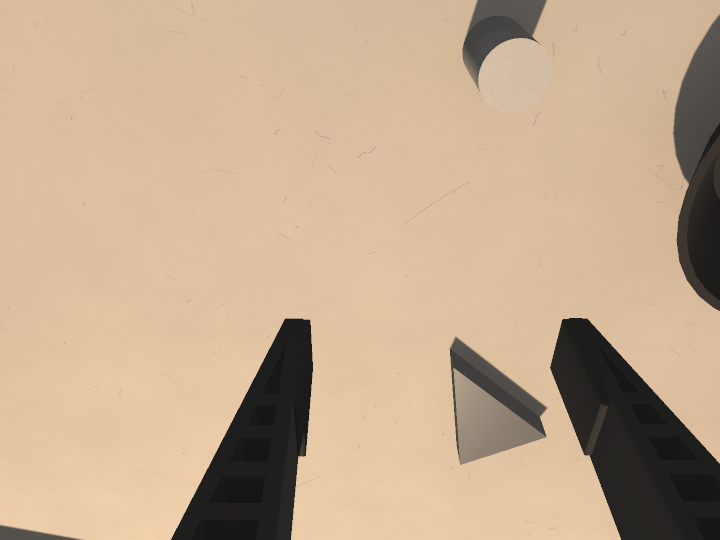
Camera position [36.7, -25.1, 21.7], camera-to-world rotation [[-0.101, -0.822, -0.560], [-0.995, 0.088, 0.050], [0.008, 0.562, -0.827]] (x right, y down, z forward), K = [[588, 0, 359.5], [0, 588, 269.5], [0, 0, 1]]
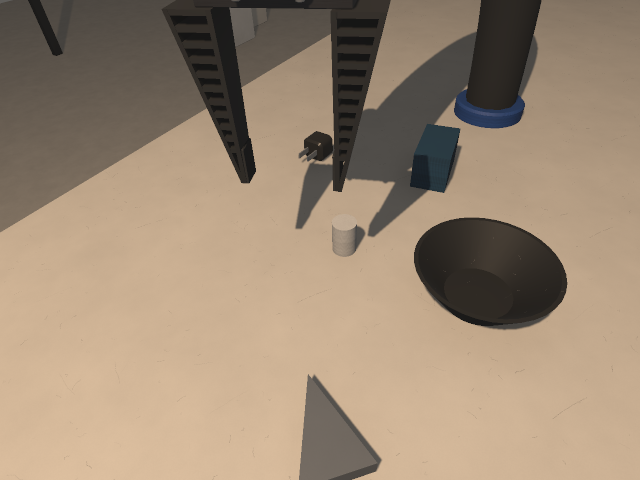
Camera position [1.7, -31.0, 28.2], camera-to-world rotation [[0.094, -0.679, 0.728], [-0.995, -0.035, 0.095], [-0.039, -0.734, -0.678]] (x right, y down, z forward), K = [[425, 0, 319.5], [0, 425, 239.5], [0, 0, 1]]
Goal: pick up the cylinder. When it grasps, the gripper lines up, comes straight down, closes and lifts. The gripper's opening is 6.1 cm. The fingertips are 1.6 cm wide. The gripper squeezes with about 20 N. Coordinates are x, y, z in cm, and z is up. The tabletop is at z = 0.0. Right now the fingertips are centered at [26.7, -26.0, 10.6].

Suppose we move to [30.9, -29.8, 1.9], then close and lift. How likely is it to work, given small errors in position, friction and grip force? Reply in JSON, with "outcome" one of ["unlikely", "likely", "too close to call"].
{"outcome": "likely"}

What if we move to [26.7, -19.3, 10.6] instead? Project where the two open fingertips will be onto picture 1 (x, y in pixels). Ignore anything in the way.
[52, 365] and [291, 364]

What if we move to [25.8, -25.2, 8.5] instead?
[293, 324] and [503, 323]

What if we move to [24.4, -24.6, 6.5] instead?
[286, 316] and [470, 316]
